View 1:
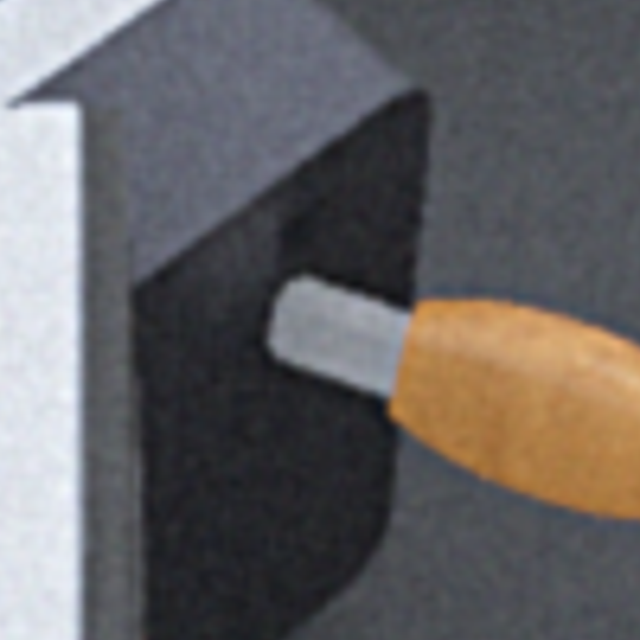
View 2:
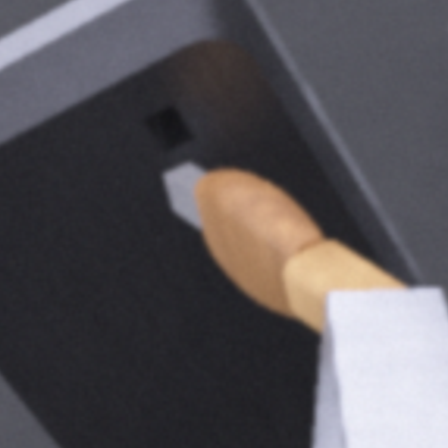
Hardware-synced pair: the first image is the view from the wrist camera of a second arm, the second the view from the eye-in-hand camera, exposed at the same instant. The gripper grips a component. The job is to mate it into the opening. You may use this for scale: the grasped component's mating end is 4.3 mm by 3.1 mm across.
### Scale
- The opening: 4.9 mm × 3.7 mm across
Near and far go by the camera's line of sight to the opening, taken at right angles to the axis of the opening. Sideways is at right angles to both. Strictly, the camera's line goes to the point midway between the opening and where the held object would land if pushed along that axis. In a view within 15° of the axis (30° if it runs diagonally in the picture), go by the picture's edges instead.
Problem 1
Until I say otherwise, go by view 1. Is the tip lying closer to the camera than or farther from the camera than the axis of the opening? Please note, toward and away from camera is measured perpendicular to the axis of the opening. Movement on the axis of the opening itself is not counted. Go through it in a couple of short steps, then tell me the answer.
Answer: View 1: tip at (279, 313), opening at (300, 232)
View 2: tip at (177, 183), opening at (169, 129)
Let g be the gap along the axis, d the offset away from view 1's camera, and s the offset downward in view 1
s ≈ 4.7 mm
In view 1 it looks 2.5 mm out along the axis: 0.92 g + 0.4 d = 2.5
In view 2 it looks 0.0 mm across the axis (right is positive): 0.75 d - 0.66 s = 0.0
Solving: g = 0.9 mm, d = 4.1 mm
Final answer: farther

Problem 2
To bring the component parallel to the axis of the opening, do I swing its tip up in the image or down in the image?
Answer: up

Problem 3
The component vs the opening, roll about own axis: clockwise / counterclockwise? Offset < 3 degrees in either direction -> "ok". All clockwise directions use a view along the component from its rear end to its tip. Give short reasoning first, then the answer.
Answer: Across its tip, its midline runs from (275, 333) to (283, 292)
Matched to the opening, that would run from (278, 328) to (280, 298)
So it's rolled about 18° clockwise
Final answer: clockwise

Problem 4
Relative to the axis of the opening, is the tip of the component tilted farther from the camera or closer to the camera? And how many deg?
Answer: closer, 12 degrees

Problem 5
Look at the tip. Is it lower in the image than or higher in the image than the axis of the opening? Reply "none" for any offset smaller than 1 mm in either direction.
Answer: lower

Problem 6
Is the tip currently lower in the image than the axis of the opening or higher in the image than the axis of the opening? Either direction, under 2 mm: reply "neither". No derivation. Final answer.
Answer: lower

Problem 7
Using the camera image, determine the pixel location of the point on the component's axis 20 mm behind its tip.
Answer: (571, 415)

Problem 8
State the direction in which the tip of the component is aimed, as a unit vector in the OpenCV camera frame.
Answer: [-0.93, -0.31, 0.20]

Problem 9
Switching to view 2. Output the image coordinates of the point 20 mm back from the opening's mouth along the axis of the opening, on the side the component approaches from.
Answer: (185, 238)

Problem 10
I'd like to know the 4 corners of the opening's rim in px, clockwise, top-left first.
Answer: (142, 120), (173, 104), (196, 138), (165, 154)

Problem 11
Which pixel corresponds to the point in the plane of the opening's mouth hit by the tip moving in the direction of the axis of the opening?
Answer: (177, 179)

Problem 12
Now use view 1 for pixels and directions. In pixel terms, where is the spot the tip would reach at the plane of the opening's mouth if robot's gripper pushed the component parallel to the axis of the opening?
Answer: (270, 304)

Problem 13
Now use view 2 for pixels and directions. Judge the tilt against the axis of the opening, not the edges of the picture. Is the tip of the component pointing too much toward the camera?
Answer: No

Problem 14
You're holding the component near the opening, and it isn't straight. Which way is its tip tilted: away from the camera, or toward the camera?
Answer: away

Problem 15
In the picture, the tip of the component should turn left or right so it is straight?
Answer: right

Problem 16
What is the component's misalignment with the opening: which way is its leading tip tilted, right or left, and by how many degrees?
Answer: Left, 23 degrees
